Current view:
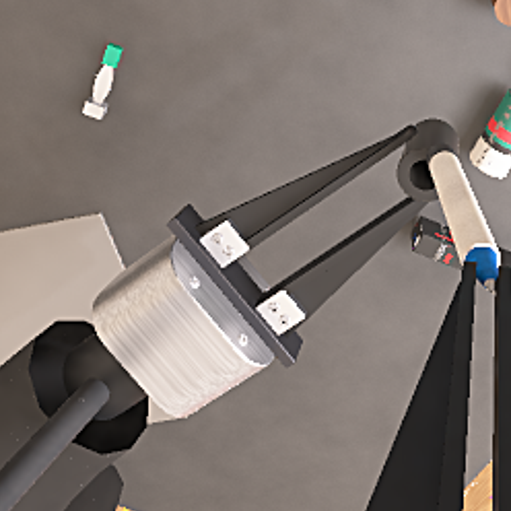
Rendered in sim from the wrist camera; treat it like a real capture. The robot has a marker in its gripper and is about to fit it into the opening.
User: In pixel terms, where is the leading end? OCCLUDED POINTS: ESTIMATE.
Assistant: [440, 155]
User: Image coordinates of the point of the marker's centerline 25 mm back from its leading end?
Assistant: [450, 181]
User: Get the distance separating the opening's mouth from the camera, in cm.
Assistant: 29.1 cm
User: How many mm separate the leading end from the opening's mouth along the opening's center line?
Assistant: 1.5 mm
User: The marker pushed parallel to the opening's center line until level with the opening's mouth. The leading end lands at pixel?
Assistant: [440, 154]
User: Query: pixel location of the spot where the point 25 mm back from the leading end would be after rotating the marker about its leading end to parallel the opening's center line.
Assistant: [435, 179]
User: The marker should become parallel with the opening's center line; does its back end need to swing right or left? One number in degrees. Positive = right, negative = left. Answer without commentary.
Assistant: -12.4
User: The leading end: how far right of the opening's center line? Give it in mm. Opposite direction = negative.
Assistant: 4.2
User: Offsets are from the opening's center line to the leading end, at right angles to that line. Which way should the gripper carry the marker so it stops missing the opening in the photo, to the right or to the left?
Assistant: It should carry it to the left.
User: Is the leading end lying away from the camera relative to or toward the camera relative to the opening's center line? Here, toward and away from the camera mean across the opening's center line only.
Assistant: toward
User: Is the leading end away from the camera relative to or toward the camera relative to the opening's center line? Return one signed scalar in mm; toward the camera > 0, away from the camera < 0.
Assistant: 10.1
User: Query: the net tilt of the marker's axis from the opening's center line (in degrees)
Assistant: 12.4 deg
